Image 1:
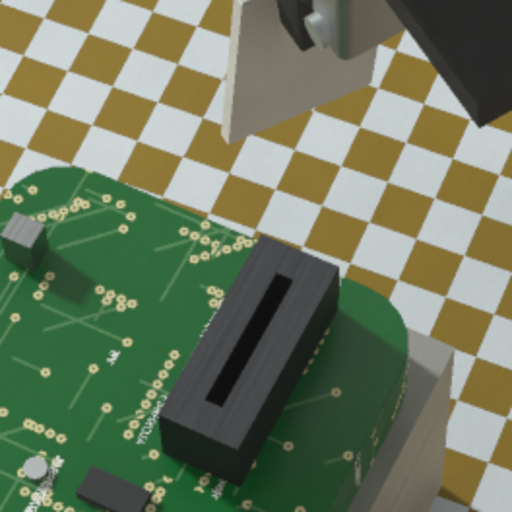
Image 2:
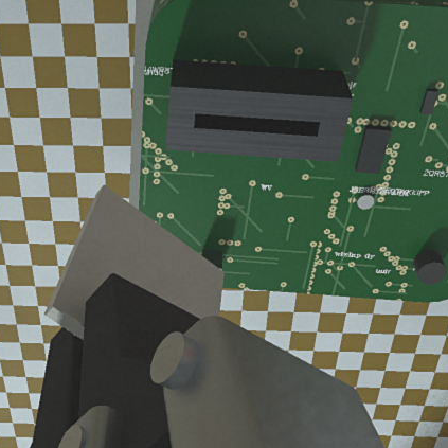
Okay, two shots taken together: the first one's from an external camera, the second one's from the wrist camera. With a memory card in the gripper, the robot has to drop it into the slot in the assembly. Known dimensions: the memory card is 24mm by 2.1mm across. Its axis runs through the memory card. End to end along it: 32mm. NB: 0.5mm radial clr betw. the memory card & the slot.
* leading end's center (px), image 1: (296, 109)
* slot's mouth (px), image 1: (249, 339)
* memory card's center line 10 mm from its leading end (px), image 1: (302, 67)
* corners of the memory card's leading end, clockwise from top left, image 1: (220, 134), (363, 74), (371, 84), (228, 145)
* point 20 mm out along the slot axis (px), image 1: (246, 275)
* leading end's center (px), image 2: (161, 233)
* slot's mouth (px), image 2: (256, 125)
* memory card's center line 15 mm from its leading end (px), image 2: (148, 286)
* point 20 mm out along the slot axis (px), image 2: (262, 174)
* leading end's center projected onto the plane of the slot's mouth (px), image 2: (171, 118)
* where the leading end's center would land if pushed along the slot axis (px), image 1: (299, 253)
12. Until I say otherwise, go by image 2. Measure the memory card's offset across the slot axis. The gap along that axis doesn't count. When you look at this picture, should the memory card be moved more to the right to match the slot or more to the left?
right
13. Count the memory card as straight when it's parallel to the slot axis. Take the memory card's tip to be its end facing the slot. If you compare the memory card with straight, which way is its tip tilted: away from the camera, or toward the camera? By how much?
Away from the camera, 4 degrees
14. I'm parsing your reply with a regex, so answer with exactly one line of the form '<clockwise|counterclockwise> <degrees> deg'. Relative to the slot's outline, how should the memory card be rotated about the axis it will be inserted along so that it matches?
counterclockwise 34 deg
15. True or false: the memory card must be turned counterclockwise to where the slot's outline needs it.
True
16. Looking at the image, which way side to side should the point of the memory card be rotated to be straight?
Left
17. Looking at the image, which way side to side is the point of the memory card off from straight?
Right
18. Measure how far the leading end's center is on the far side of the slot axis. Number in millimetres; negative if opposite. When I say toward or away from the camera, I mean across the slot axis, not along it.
-2.2
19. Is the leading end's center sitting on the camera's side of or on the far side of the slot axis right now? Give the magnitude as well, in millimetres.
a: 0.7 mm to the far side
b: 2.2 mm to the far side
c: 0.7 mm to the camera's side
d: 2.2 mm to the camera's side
d
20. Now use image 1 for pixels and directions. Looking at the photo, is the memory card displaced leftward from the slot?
No
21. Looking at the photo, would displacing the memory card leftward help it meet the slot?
Yes
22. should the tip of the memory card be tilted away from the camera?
yes
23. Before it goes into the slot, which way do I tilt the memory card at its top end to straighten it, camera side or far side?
Camera side
